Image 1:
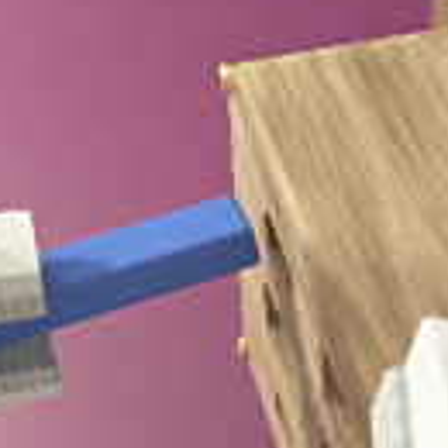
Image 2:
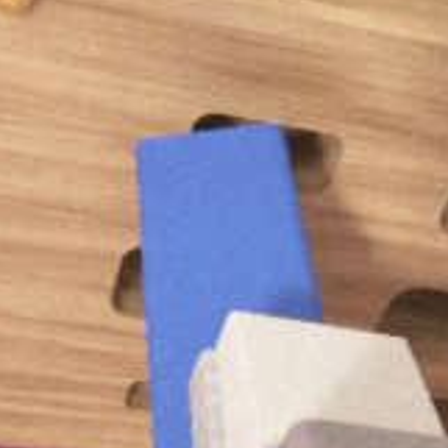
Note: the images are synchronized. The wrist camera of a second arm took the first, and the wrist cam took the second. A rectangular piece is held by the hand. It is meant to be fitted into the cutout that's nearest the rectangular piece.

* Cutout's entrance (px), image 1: (280, 260)
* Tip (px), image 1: (246, 227)
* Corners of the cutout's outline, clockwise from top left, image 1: (265, 204), (294, 278), (295, 318), (266, 244)
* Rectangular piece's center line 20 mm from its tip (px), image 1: (160, 255)
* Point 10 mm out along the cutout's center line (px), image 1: (235, 270)
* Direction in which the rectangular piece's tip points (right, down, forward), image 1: [0.94, -0.31, 0.14]
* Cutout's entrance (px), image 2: (262, 157)
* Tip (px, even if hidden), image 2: (209, 152)
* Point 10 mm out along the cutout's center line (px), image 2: (270, 198)
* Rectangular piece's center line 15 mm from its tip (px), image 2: (220, 228)
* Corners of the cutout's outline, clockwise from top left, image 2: (197, 108), (351, 137), (321, 201), (176, 177)
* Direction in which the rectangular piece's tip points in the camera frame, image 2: [-0.05, -0.78, 0.63]
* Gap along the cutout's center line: 5.0 mm
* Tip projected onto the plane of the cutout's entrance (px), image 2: (207, 132)
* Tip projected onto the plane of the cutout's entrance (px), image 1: (268, 223)
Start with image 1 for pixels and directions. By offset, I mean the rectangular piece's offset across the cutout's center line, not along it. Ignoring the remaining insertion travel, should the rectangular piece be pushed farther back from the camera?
No.
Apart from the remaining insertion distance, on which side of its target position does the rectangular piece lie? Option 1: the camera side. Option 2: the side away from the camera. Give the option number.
2
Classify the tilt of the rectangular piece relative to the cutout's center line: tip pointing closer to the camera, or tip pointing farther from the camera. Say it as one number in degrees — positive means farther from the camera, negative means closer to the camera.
-2
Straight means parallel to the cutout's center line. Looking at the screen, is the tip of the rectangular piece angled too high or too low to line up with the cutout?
Too high
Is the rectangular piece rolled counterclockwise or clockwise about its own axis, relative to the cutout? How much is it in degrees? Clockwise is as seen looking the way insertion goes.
20 deg counterclockwise
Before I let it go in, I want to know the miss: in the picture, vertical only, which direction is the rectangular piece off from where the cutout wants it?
Up
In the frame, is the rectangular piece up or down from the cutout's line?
It's up from the line in the frame.
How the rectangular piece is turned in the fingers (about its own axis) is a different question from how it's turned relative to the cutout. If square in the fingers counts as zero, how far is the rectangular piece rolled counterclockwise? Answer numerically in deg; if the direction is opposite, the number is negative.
+20
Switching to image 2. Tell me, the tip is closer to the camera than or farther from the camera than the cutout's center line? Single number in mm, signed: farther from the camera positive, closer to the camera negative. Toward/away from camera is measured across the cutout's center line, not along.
-6.3
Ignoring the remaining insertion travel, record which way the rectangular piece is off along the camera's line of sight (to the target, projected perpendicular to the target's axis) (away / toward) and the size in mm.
Toward, 6.3 mm
